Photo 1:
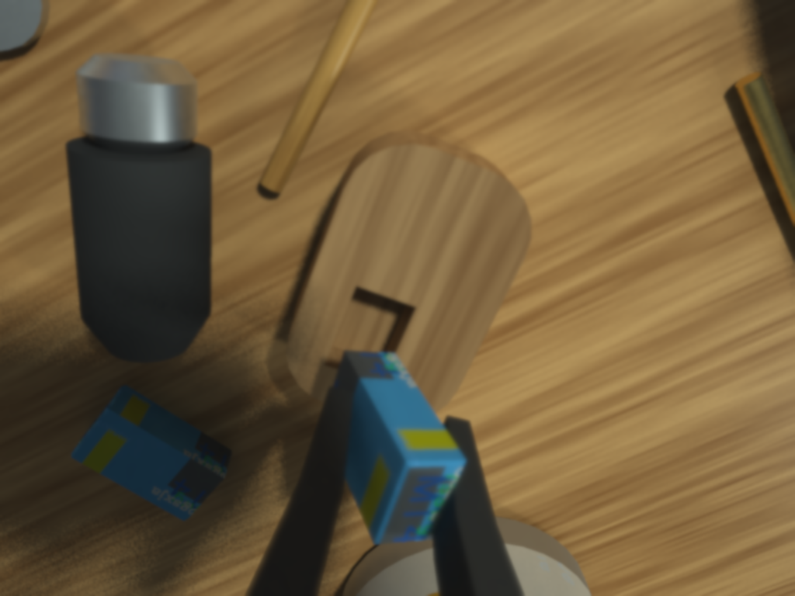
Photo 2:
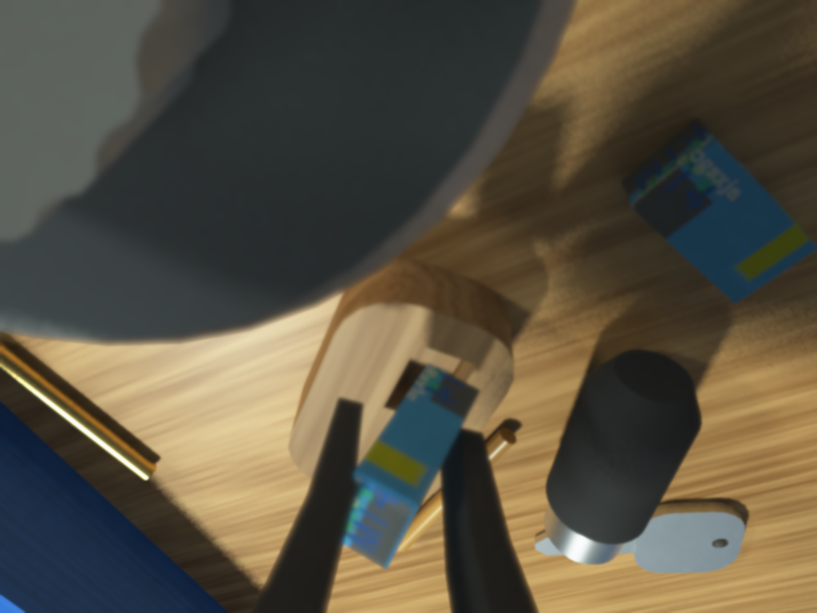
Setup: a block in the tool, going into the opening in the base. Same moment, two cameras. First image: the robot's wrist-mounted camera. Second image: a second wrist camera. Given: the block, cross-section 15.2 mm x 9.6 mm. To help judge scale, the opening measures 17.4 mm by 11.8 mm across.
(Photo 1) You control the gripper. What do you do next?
Tilt the block's back end 19.2° left and 6.9° to the near side, pivoting on its tip. Roll it 5.1° clockwise, as seen from its back end. Shift the block 2 mm right and 5 mm to the near side. Then push it straight in.
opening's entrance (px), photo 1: (369, 336)
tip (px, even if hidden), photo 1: (357, 386)
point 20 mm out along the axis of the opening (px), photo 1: (369, 393)
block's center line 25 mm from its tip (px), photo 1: (411, 487)
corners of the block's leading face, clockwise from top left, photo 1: (345, 351), (390, 353), (367, 418), (324, 418)
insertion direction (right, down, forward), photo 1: [-0.04, -0.40, 0.91]
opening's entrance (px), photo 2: (428, 386)
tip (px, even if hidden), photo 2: (440, 406)
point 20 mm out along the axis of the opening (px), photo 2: (424, 470)
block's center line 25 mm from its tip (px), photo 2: (380, 506)
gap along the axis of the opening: 10 mm
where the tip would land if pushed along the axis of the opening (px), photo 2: (441, 368)
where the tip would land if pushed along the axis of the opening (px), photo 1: (357, 359)

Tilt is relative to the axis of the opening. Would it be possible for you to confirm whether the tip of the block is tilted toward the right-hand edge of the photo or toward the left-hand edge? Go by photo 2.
It is tilted toward the right-hand edge.

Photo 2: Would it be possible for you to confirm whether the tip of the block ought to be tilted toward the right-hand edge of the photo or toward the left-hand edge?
It ought to be tilted toward the left-hand edge.
